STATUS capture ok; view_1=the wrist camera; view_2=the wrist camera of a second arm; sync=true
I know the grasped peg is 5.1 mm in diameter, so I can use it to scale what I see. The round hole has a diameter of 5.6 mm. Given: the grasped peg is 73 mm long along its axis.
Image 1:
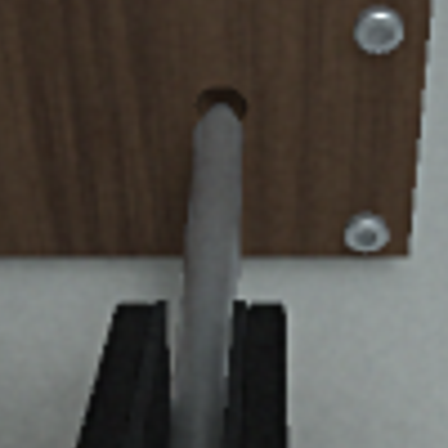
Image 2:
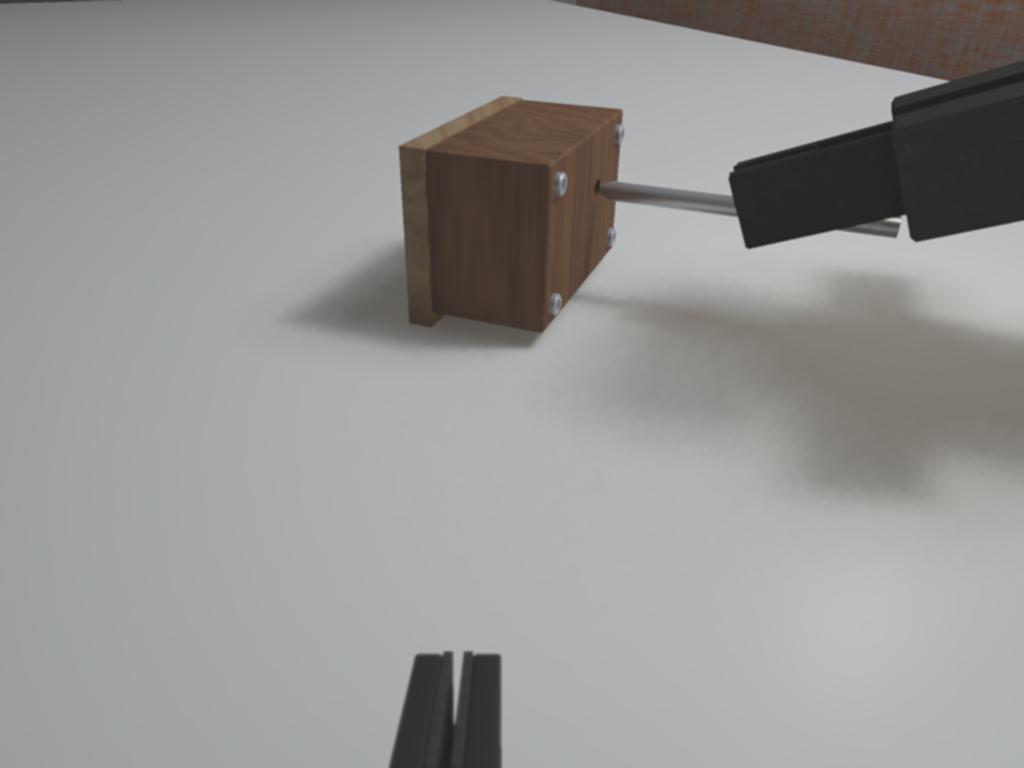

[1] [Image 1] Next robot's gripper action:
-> It's lined up and straight, so push it straight in.
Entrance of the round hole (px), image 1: (221, 106)
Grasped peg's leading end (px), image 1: (220, 112)
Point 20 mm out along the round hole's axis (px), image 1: (213, 248)
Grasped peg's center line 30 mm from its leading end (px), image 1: (206, 348)
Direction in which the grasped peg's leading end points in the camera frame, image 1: [0.00, -0.53, 0.85]
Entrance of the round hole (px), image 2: (597, 189)
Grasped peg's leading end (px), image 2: (601, 189)
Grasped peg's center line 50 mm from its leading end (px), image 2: (799, 214)
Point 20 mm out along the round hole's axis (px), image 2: (672, 199)
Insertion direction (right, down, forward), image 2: [-0.93, -0.20, 0.31]
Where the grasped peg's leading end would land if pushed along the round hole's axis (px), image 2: (597, 189)
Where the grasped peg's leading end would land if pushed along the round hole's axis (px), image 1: (221, 105)
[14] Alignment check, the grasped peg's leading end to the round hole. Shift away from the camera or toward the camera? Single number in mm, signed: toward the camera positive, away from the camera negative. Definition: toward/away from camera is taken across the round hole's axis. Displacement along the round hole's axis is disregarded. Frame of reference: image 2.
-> -0.1
